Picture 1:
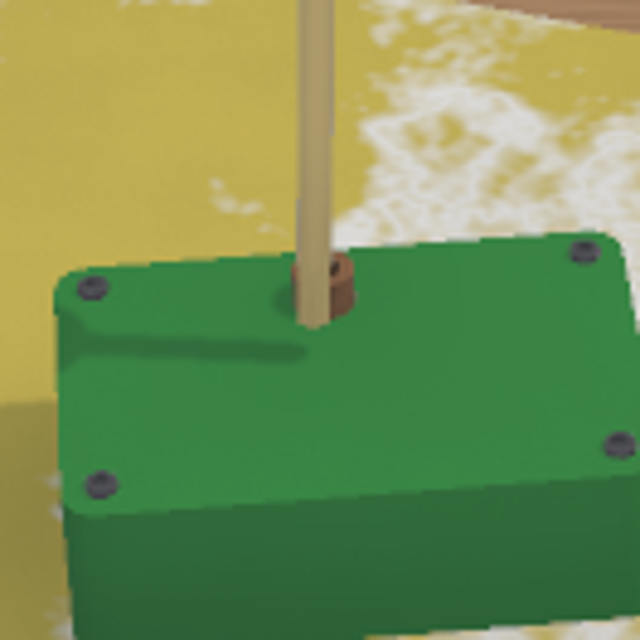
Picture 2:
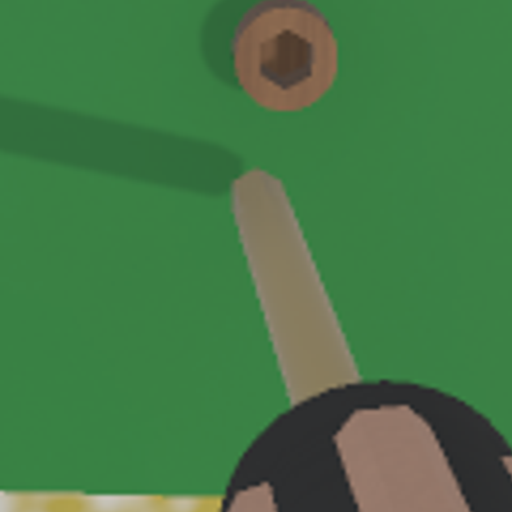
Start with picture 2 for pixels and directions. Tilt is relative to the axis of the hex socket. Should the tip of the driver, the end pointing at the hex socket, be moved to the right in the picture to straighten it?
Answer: Yes
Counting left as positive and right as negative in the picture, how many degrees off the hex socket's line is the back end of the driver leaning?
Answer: -3°
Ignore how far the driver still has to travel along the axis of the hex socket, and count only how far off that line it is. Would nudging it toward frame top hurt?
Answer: No
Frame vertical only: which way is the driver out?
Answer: Toward the bottom
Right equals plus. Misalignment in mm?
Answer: -2.4 mm
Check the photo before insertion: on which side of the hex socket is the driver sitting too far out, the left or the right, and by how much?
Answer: The left, 2.4 mm
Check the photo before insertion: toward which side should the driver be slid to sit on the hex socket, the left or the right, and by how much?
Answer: The right, 2.4 mm
